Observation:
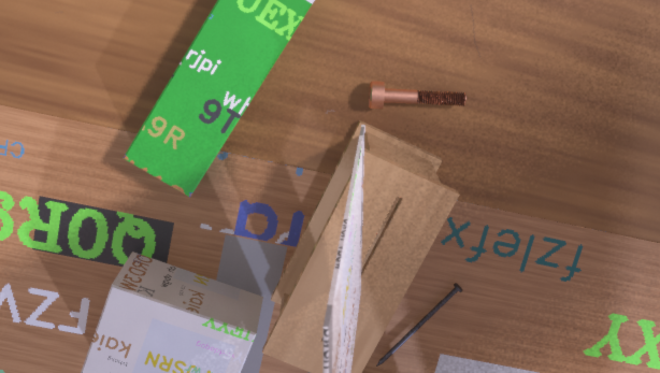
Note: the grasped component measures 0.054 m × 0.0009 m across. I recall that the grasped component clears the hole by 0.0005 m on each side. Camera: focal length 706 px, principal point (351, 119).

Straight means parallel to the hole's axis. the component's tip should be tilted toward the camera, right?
no
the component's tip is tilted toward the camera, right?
yes
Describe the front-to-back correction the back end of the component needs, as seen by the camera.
Leaning toward the camera
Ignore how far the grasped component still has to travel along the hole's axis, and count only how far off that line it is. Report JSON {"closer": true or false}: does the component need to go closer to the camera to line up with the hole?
{"closer": false}
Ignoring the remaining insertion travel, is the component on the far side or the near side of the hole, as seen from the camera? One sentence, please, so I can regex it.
It is on the near side.
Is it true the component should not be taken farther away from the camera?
No
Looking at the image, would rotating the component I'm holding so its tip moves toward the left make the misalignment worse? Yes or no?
No
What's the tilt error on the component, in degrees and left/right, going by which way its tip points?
7° right
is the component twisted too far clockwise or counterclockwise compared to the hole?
counterclockwise
